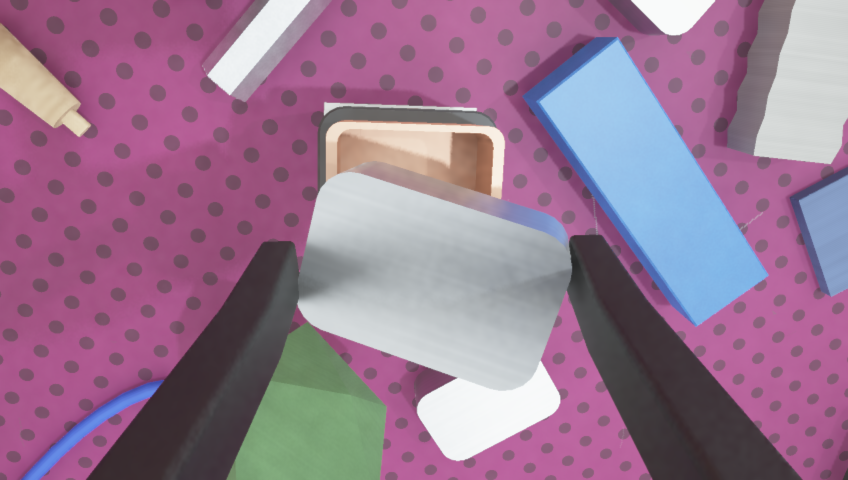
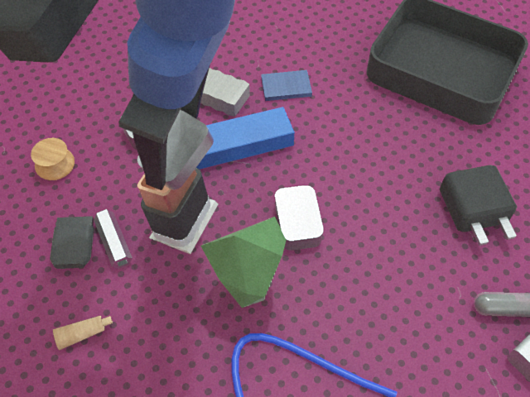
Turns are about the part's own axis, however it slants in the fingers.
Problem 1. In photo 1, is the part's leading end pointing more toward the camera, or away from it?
away

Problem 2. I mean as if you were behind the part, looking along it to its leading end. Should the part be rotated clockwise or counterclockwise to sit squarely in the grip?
counterclockwise

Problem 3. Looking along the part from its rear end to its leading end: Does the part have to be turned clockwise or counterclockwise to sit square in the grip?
counterclockwise
